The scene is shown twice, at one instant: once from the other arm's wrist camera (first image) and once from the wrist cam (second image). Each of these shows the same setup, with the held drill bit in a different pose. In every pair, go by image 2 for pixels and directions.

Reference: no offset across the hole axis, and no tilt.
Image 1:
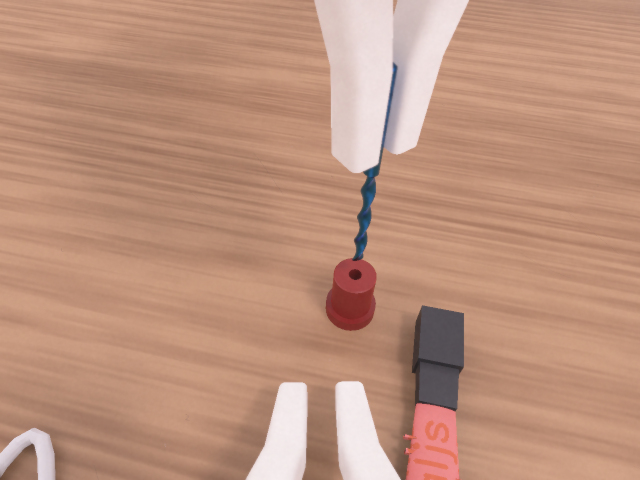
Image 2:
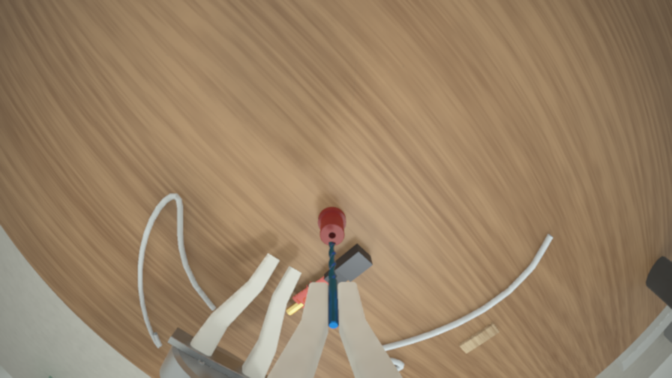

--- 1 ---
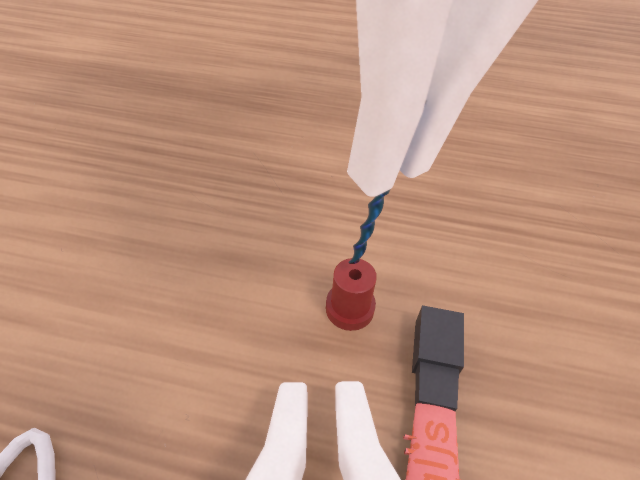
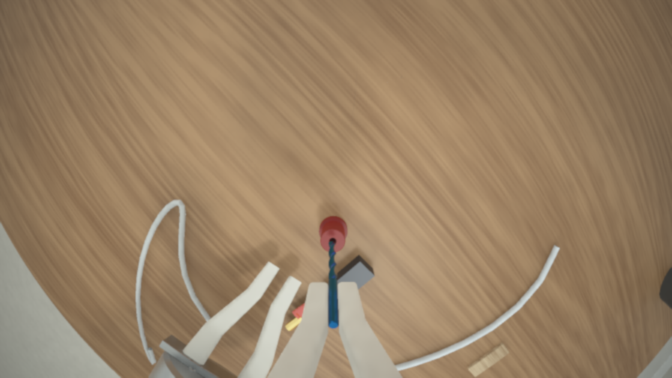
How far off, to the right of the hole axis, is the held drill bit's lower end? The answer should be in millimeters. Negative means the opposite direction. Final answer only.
-0.2

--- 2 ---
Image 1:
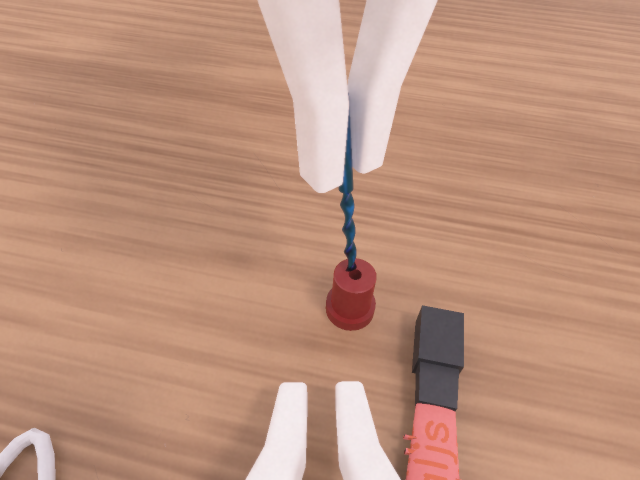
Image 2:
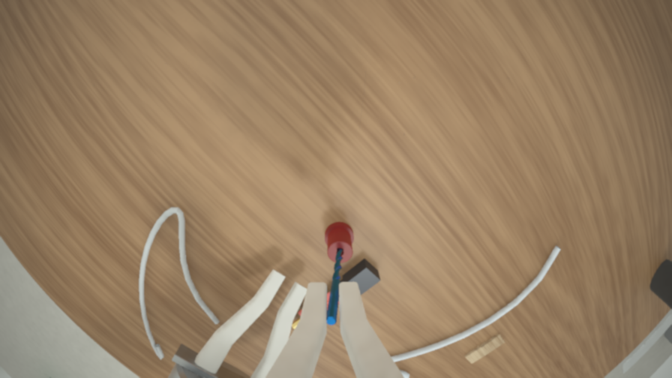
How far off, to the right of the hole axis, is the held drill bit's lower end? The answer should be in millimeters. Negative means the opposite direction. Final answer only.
+0.3

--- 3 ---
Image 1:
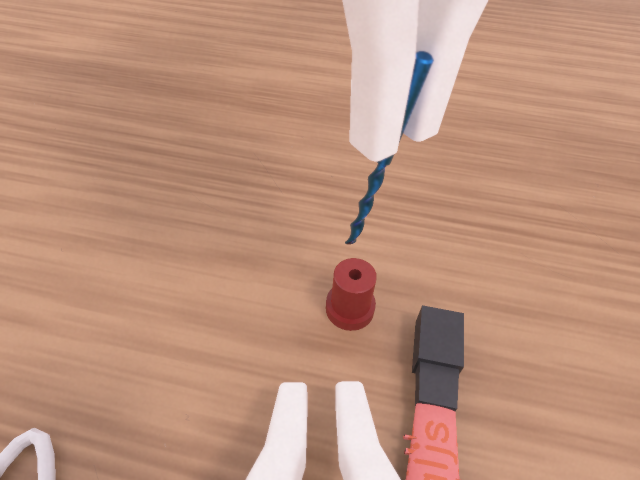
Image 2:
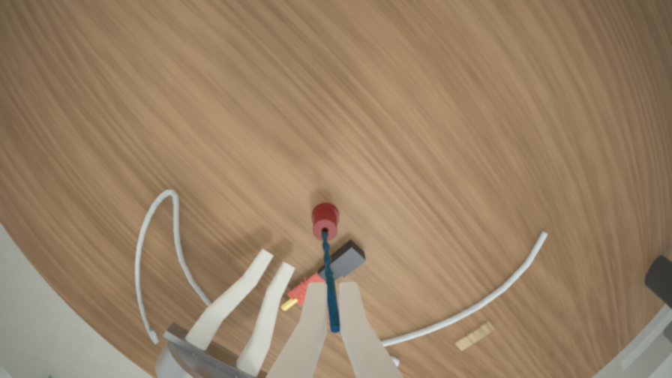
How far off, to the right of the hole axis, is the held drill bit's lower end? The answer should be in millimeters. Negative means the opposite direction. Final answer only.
0.0
